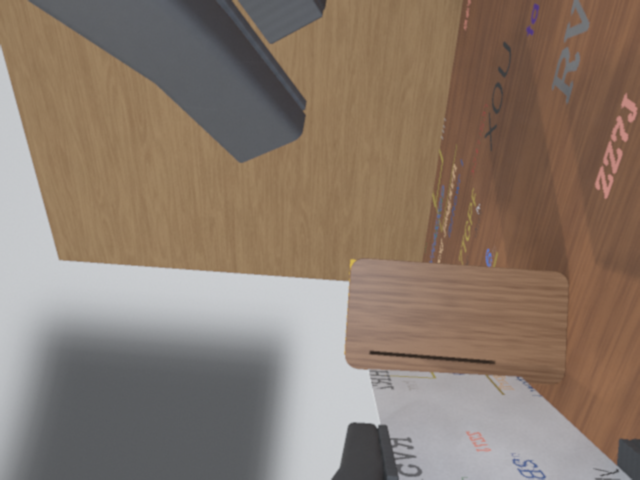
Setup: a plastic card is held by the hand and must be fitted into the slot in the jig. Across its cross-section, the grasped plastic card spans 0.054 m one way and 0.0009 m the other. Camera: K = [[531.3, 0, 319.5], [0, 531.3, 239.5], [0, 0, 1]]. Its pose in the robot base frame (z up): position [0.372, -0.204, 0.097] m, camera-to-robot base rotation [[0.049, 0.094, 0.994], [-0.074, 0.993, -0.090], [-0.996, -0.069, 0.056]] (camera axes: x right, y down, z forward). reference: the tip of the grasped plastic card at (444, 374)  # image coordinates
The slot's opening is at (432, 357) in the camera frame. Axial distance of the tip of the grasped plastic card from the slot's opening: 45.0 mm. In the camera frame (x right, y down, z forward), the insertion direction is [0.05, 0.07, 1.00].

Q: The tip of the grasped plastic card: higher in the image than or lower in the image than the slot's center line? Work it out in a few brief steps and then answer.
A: Leading end at (444, 374), slot at (432, 357)
Gap along the axis ≈ 45.0 mm
Pushed straight in, it lands at (425, 355)
Its miss has a component of 2.4 px toward the top of the picture
Scale that way ≈ 2.31 px/mm
Offset = 2.4 / 2.31 = 1.0 mm
Answer: Higher

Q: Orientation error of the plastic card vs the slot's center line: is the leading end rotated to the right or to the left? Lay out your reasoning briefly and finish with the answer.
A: Leading end at (444, 374)
50 mm back along its center line: (485, 436)
If it were straight, that would be at (479, 409)
The difference has a component of 6.1 px to the right
At about 3.89 px/mm, that's 6.1 / 3.89 = 1.6 mm
Its rear end leans asin(1.6 / 50) = 2° that way, so its leading end points to the left
Answer: Left

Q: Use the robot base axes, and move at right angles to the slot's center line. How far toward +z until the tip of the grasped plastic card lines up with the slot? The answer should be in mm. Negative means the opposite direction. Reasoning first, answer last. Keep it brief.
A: Move to the right ≈ 2.8 mm, along [0.00, -0.07, -1.00]
Move toward the bottom of the picture ≈ 1.0 mm, along [0.03, 1.00, -0.07]
z: 2.8 × -1.0 + 1.0 × -0.07 = -2.9 mm
Answer: -2.9

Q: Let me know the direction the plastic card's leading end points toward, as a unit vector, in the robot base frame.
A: [0.99, -0.17, 0.04]

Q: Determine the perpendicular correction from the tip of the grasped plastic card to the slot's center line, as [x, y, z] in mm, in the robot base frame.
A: [0.0, 0.8, -2.9]

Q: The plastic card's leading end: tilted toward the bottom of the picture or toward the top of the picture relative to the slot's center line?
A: Up

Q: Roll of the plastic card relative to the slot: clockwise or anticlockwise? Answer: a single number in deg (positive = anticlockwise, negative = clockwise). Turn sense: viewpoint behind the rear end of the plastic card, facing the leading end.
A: +1

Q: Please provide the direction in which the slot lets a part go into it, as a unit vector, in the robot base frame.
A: [1.00, -0.03, 0.00]

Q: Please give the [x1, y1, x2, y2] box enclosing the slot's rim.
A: [370, 350, 494, 364]

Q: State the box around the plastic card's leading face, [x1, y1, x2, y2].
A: [371, 369, 516, 379]

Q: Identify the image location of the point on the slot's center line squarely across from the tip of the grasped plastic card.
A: (452, 377)
